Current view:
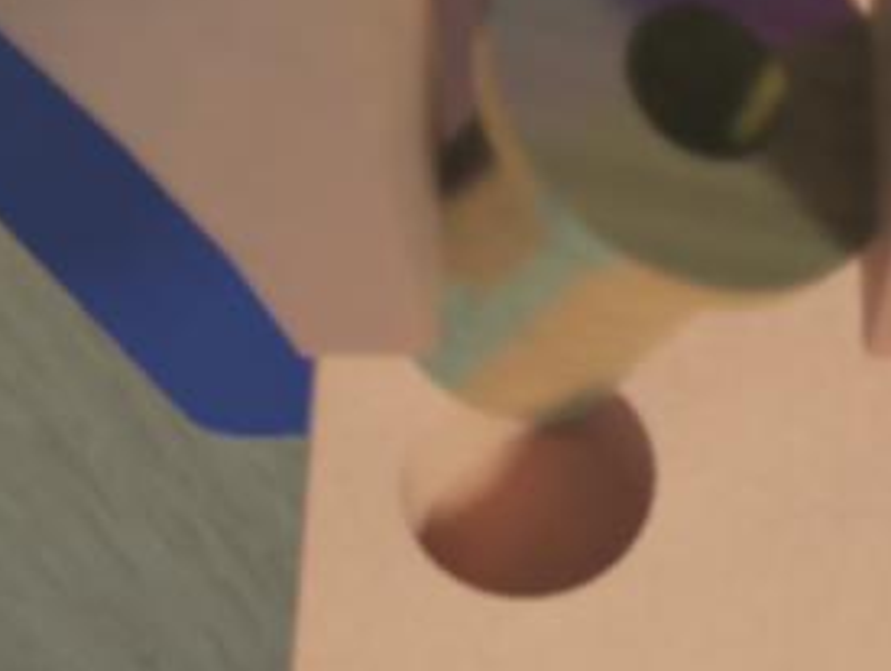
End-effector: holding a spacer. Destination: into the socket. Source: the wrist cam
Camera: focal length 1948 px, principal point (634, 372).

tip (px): (515, 291)
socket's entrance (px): (527, 475)
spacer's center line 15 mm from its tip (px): (618, 177)
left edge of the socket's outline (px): (399, 495)
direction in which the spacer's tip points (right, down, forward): [-0.41, 0.36, 0.84]
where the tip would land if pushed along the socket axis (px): (529, 394)
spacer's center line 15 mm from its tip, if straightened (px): (496, 162)
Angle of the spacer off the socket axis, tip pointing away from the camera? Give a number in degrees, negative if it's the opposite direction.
5
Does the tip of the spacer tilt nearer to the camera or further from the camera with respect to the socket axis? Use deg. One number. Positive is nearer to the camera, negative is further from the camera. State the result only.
-5
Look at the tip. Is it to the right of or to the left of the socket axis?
right
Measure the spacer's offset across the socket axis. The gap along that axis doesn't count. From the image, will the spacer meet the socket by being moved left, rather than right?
Yes
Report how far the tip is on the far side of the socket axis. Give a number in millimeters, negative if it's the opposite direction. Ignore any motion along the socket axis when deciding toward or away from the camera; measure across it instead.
6
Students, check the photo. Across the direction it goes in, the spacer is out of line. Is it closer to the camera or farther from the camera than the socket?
Farther
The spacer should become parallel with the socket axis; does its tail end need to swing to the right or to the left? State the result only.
left
